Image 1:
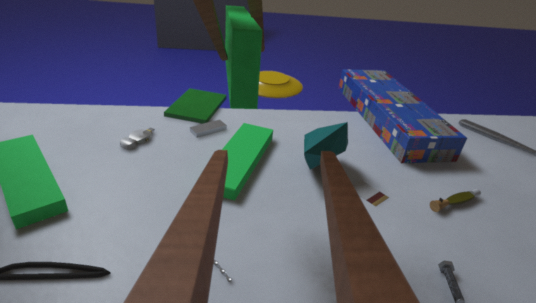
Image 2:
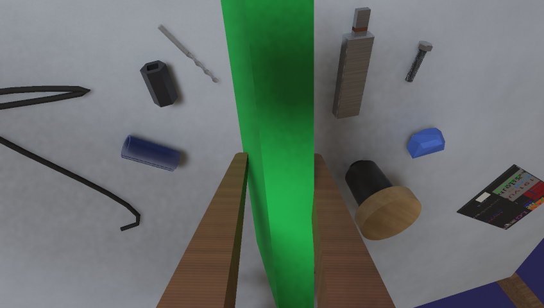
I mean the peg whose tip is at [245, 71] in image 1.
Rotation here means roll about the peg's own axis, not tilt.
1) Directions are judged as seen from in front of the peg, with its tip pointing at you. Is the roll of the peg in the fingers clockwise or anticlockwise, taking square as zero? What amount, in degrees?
17° clockwise
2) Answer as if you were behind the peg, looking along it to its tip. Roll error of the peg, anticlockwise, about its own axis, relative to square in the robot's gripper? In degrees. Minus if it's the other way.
17
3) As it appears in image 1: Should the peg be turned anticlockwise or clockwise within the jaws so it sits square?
anticlockwise
